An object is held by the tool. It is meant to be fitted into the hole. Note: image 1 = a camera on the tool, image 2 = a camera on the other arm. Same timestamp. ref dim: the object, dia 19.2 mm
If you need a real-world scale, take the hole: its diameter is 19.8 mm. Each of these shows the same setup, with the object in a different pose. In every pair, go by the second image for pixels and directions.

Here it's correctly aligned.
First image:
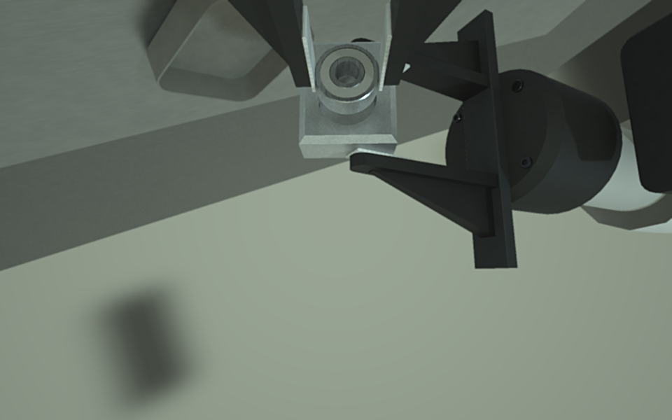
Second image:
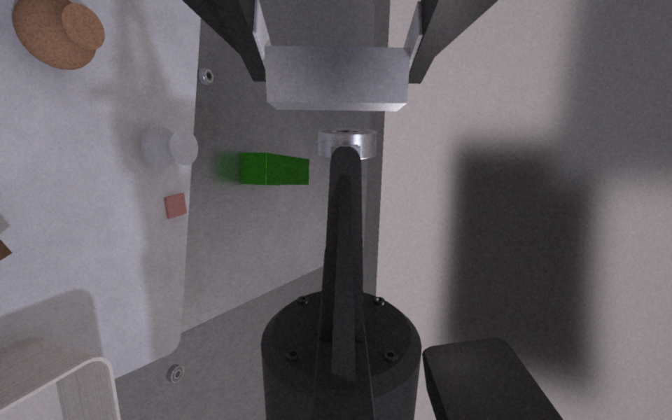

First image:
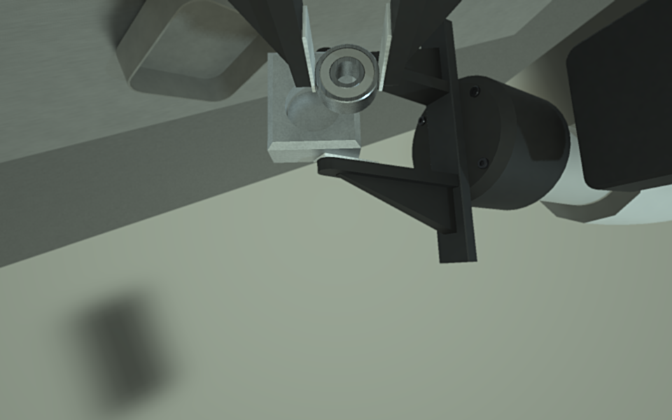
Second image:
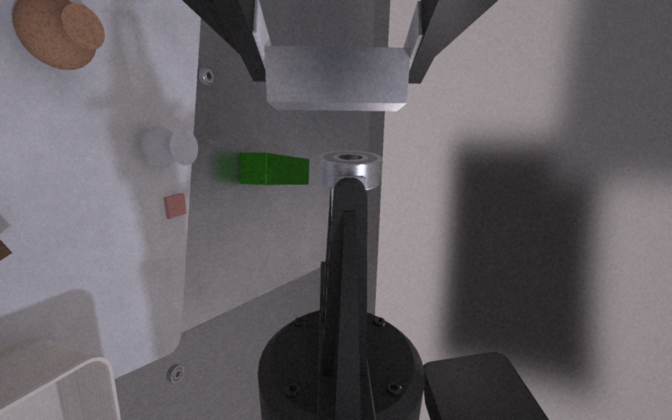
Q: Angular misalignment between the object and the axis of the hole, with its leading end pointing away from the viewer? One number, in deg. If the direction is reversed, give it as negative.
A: -2.9
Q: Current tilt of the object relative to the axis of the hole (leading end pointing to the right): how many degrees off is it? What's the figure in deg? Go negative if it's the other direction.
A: 0.6
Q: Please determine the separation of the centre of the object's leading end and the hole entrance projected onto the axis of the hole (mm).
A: 13.6 mm
